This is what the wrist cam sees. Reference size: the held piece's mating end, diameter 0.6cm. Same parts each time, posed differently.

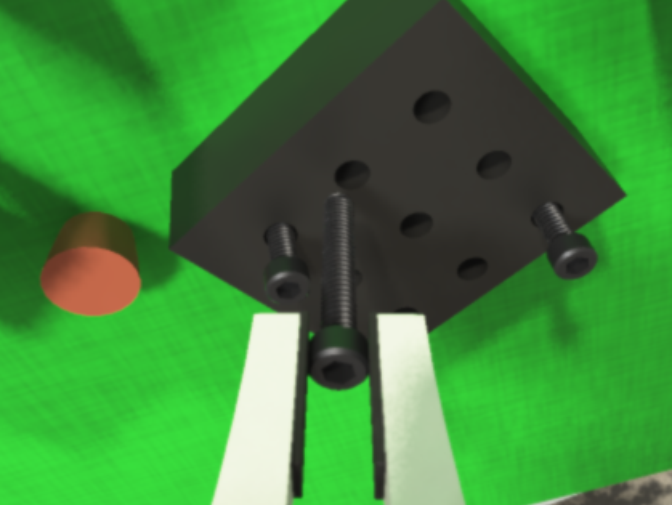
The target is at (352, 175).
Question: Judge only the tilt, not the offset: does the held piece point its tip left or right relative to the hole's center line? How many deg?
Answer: right, 8°
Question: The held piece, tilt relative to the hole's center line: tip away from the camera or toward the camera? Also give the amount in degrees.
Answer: away, 6°
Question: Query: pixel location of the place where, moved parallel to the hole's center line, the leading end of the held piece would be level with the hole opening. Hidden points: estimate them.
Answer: (332, 177)
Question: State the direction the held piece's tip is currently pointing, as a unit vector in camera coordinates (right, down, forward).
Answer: [0.04, -0.60, 0.80]
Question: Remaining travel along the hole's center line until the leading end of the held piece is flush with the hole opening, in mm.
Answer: 9 mm

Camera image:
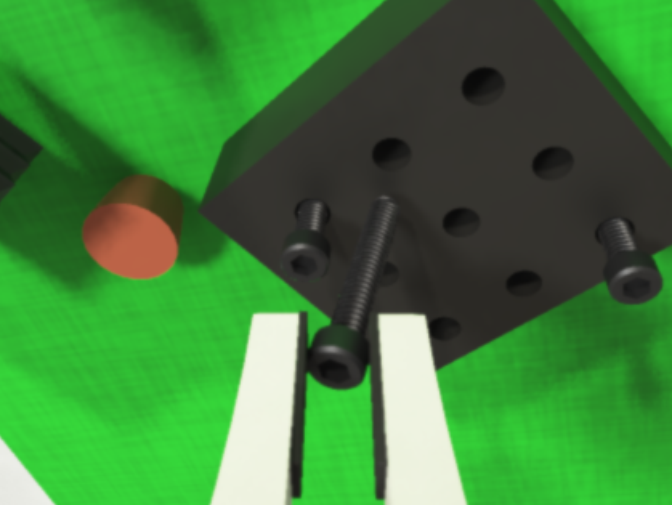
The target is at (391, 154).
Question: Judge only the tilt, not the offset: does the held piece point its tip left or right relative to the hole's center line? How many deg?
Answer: right, 9°
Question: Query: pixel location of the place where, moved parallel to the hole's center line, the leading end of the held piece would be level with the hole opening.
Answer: (386, 196)
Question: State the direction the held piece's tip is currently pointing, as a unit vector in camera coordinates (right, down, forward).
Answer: [0.26, -0.58, 0.77]
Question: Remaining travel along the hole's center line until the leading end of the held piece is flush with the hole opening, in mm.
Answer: 4 mm

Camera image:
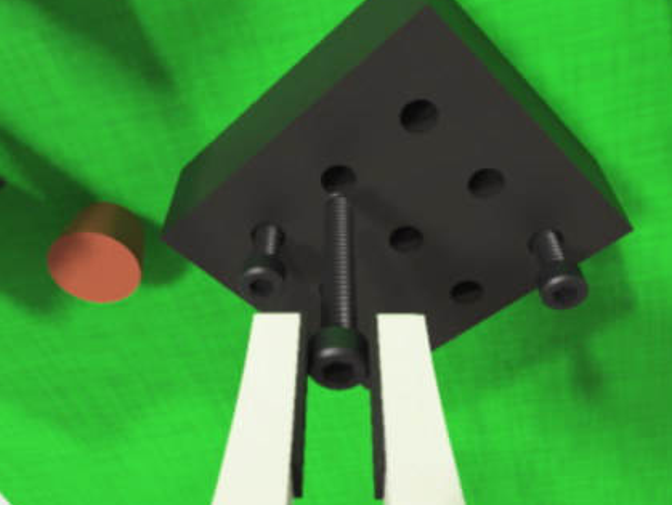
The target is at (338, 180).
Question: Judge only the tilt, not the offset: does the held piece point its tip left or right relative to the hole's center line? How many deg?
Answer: 0°
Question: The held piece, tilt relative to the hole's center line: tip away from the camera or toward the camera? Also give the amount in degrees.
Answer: 0°
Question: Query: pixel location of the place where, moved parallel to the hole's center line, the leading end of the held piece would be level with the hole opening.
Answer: (338, 180)
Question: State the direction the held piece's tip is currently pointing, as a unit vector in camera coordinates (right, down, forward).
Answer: [0.04, -0.60, 0.80]
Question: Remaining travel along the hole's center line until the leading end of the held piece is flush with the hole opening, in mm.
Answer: 8 mm

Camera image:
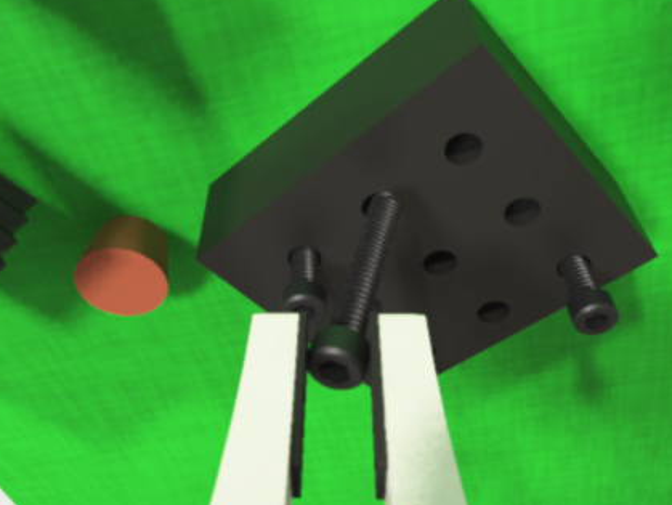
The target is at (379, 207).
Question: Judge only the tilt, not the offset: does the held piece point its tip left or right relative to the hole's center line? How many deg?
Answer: right, 15°
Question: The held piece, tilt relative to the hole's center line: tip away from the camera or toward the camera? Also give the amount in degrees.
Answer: away, 3°
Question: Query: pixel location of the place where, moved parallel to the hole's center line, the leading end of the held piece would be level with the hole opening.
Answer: (383, 179)
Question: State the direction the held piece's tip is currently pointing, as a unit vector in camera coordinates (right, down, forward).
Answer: [0.26, -0.60, 0.76]
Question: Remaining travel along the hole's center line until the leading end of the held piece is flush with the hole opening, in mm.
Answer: 8 mm

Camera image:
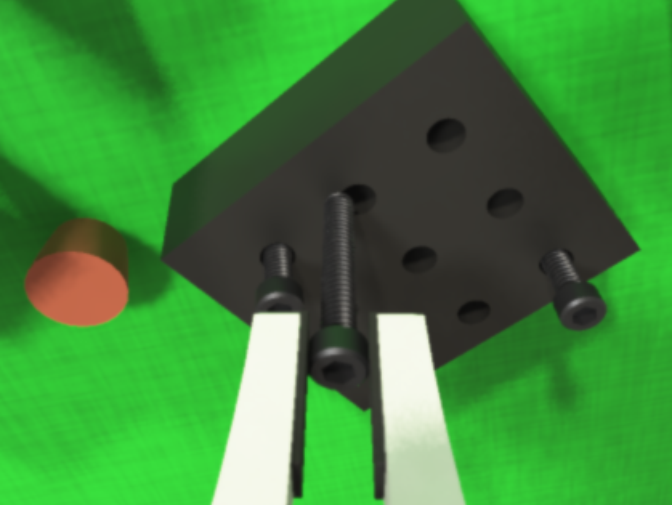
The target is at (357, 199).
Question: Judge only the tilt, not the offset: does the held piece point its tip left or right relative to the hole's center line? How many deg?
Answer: right, 5°
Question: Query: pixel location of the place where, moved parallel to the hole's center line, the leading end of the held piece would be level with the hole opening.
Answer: (338, 200)
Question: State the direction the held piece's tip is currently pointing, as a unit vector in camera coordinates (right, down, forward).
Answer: [0.04, -0.60, 0.80]
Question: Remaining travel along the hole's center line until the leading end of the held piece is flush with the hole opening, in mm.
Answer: 1 mm

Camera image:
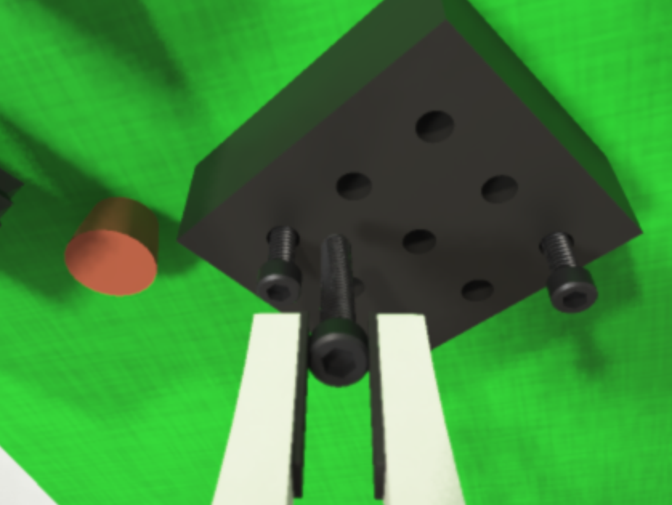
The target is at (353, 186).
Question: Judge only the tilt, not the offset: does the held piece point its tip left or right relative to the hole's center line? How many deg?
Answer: left, 1°
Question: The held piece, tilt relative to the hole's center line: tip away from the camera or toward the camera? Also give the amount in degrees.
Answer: away, 19°
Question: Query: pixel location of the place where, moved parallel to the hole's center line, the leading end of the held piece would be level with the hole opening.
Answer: (336, 210)
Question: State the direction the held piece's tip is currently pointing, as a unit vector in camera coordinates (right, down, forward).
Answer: [0.03, -0.36, 0.93]
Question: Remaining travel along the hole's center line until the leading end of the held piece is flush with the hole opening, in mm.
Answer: 12 mm
